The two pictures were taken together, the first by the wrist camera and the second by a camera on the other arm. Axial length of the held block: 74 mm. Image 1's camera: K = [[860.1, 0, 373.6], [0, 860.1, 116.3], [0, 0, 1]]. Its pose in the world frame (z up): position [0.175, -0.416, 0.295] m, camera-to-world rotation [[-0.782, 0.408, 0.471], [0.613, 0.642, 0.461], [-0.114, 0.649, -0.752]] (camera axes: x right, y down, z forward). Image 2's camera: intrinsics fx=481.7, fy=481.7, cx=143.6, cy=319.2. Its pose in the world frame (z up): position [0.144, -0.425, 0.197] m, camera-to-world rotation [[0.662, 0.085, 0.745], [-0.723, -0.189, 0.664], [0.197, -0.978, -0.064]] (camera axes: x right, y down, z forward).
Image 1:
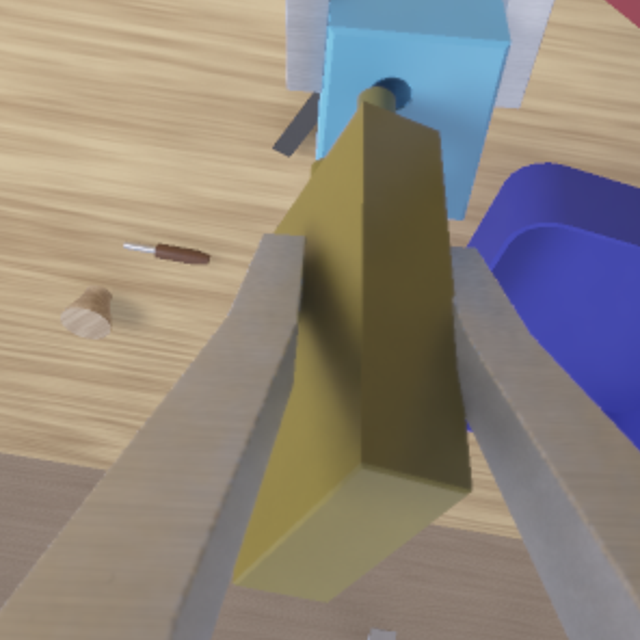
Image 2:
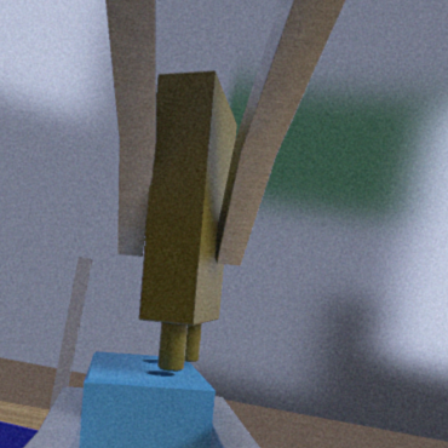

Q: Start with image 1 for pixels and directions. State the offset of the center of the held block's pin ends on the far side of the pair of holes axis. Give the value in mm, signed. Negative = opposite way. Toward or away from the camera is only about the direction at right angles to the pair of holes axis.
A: -0.8
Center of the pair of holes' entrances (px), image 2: [157, 367]
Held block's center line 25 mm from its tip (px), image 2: [186, 277]
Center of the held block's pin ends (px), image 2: [179, 364]
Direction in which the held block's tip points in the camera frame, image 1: [0.00, -0.66, 0.75]
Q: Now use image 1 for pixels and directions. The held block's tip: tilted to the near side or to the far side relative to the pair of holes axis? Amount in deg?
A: 0°
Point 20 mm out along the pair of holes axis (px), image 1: [386, 213]
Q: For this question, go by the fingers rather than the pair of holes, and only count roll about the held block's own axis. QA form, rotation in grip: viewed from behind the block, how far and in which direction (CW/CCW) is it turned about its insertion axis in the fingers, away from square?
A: 22° CW
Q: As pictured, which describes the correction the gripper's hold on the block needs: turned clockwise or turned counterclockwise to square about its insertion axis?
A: It needs to be turned counterclockwise.
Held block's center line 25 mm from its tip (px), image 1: [349, 238]
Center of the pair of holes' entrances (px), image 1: [385, 133]
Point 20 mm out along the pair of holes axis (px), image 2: [163, 297]
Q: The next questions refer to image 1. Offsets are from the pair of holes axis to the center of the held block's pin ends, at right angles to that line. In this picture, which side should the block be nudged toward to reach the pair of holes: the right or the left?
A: It should be nudged toward the right.
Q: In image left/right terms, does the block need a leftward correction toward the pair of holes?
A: No
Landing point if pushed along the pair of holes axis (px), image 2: [179, 368]
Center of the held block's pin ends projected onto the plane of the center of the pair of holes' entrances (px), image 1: [351, 130]
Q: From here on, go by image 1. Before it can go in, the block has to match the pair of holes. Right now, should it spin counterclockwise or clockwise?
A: counterclockwise
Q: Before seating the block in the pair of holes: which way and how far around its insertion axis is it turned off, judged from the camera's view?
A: clockwise 22°
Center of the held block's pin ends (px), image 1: [351, 135]
